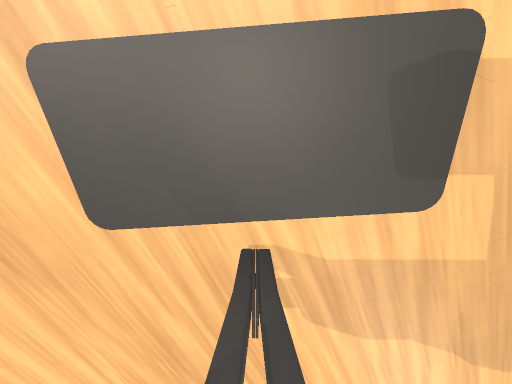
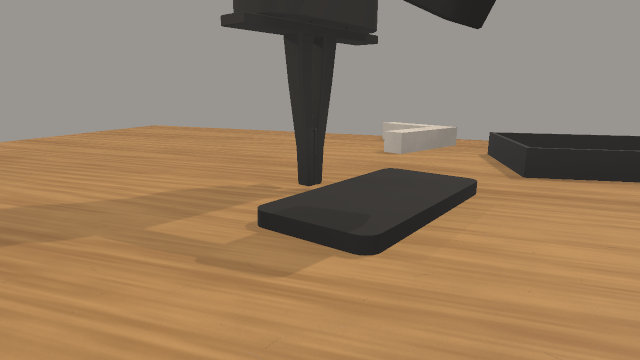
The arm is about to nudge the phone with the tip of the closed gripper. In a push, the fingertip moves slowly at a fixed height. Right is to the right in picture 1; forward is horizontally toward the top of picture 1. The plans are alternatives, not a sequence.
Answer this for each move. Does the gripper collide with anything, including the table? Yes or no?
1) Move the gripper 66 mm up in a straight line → No
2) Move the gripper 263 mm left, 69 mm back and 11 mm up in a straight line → Yes
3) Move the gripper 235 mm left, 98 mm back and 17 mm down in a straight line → Yes
